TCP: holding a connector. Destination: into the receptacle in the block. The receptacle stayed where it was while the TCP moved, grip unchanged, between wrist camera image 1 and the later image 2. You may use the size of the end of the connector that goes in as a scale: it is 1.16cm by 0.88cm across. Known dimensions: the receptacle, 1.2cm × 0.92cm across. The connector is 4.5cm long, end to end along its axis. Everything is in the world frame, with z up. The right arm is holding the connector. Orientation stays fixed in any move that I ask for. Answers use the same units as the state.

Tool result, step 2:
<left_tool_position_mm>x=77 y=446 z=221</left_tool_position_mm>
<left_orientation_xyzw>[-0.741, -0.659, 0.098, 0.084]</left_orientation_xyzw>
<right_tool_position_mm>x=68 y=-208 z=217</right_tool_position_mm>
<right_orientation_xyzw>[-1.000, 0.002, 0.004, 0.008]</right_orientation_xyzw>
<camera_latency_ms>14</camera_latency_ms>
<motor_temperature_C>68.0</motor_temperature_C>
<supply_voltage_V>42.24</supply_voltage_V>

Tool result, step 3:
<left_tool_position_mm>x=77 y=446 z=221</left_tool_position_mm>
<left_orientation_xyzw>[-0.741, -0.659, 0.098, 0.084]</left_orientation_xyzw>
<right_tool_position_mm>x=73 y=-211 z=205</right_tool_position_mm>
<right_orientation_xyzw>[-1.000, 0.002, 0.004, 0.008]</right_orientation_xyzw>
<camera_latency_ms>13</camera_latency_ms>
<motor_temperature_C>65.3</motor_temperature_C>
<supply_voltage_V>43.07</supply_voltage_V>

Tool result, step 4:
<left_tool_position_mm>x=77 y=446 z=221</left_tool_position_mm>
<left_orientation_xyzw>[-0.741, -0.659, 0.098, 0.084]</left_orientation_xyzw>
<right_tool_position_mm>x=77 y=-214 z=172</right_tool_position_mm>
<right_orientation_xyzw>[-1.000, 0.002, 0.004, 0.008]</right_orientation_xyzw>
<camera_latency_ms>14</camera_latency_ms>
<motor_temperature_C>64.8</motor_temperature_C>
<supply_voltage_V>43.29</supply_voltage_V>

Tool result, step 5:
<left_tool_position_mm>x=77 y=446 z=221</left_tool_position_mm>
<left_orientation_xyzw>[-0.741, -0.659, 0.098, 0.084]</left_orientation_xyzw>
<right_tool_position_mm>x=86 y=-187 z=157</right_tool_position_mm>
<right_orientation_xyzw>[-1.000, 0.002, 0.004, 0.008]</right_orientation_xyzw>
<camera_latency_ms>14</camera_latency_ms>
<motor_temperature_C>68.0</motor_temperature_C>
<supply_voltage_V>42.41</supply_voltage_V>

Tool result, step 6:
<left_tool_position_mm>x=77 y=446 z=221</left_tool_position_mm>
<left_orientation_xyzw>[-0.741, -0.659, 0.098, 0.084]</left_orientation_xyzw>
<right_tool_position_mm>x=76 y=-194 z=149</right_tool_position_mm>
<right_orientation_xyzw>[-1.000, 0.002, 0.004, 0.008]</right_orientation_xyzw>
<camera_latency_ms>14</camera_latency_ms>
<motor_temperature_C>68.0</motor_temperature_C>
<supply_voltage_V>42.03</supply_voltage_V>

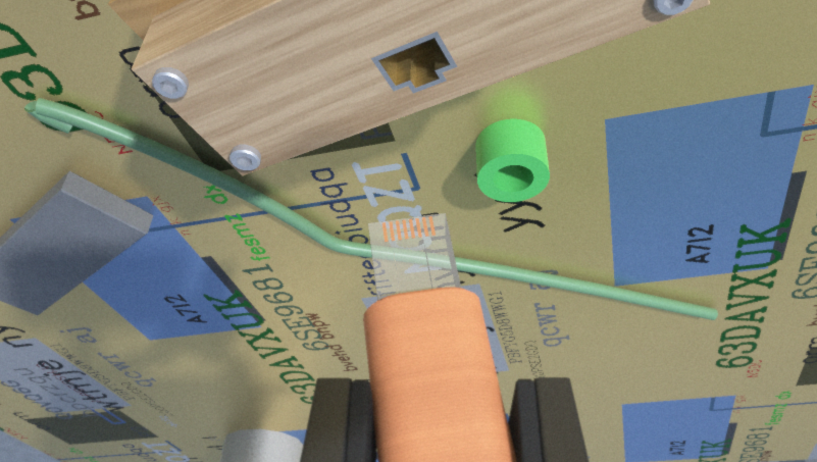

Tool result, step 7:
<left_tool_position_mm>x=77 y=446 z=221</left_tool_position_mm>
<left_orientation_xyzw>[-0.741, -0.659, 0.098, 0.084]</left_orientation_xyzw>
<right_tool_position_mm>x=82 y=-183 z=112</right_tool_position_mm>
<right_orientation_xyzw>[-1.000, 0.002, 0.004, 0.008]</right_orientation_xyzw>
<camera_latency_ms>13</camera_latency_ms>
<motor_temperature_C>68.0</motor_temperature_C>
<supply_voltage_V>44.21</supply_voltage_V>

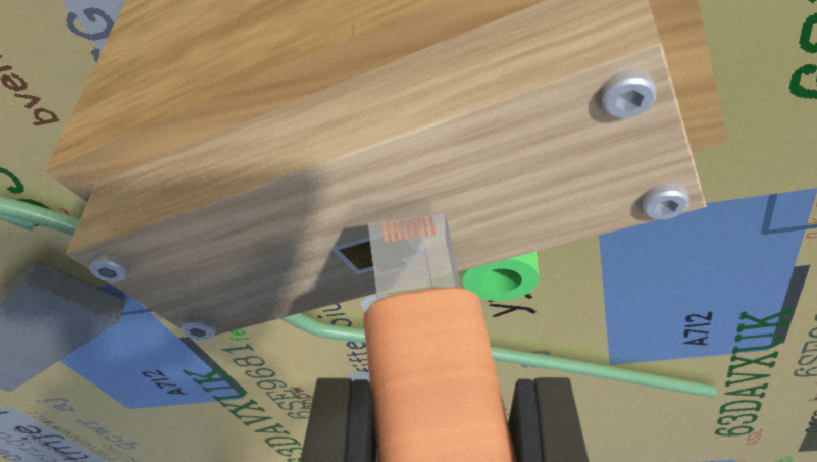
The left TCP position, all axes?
x=77 y=446 z=221
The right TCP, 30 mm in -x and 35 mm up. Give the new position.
x=52 y=-183 z=147
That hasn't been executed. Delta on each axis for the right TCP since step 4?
x=5 y=31 z=-60
